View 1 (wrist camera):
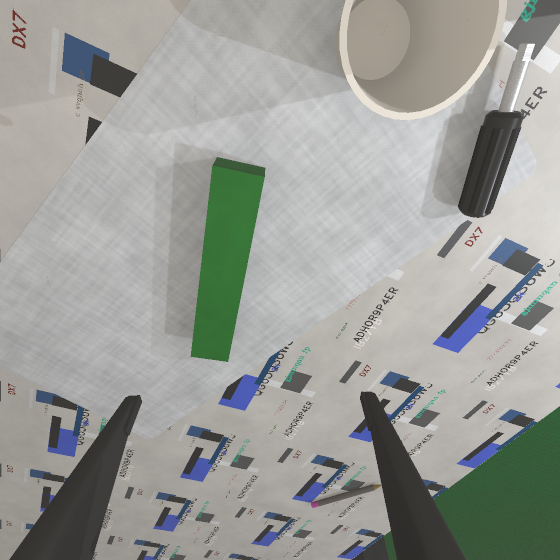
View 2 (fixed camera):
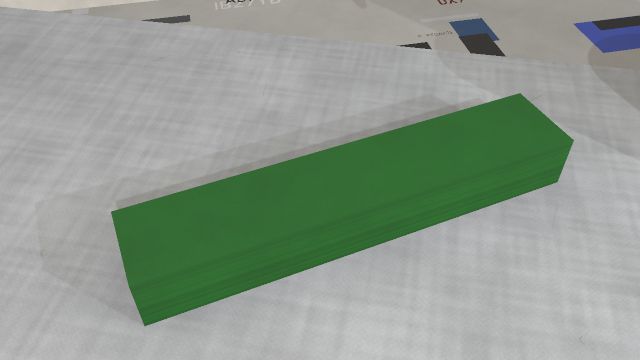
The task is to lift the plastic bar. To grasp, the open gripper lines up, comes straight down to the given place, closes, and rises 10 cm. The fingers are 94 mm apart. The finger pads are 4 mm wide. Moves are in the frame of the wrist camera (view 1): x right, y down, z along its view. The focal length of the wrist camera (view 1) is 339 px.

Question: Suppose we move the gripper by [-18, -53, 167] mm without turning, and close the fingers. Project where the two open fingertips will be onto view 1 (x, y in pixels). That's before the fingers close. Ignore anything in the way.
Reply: [196, 276] and [298, 275]

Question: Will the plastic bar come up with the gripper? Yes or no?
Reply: Yes
